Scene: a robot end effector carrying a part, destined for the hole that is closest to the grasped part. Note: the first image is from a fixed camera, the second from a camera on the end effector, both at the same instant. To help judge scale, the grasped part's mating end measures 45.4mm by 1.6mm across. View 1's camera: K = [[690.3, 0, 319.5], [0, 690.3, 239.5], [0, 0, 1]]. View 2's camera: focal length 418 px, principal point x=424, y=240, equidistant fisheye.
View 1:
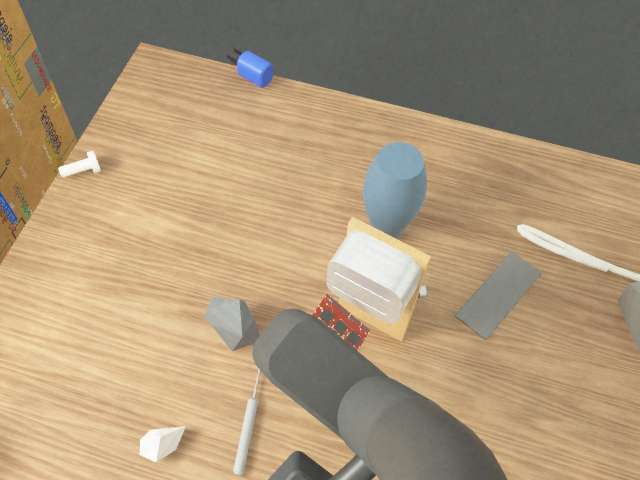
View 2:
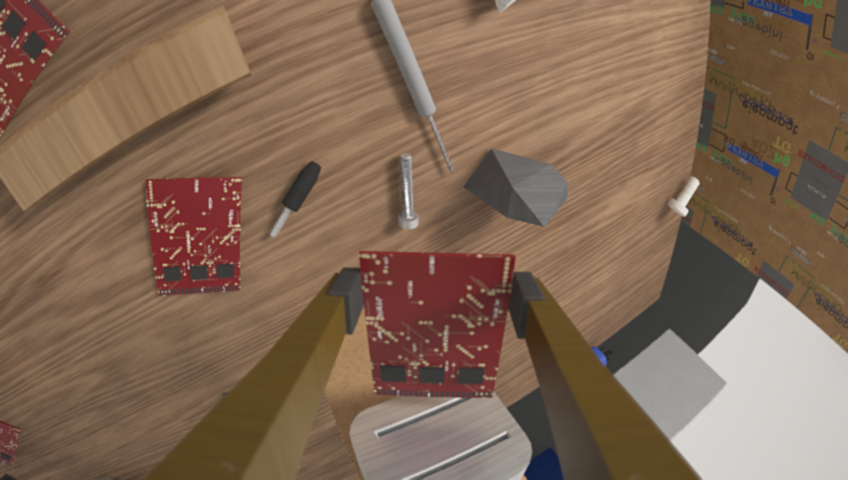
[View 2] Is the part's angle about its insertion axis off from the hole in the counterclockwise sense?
No.
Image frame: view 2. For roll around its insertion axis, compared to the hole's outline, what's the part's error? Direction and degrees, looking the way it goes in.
Clockwise 28°
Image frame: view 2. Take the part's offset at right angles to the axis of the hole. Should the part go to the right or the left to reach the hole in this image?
The left
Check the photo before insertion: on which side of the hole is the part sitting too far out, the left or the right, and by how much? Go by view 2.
The right, 1.4 mm
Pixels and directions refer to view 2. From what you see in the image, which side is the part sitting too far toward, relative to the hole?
The right
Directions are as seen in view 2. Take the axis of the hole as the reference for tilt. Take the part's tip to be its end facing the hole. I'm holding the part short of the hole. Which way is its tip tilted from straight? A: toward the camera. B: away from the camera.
A
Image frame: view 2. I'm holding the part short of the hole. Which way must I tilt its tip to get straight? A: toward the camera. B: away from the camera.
B
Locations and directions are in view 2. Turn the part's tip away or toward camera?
away
